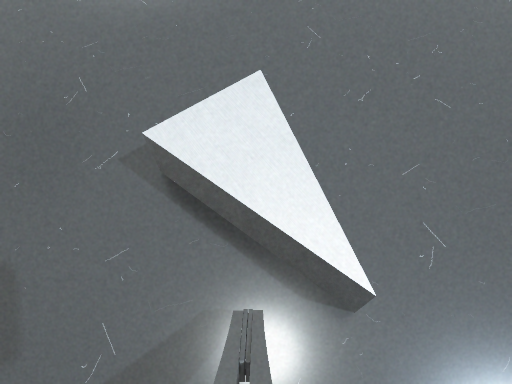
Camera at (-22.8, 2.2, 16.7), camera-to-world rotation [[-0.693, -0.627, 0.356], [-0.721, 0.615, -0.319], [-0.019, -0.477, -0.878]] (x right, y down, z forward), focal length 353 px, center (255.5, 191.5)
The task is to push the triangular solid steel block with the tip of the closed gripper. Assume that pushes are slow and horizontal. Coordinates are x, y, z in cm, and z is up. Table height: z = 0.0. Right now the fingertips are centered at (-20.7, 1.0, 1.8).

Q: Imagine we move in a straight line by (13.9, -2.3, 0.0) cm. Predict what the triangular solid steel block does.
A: It slides along with almost no turn.
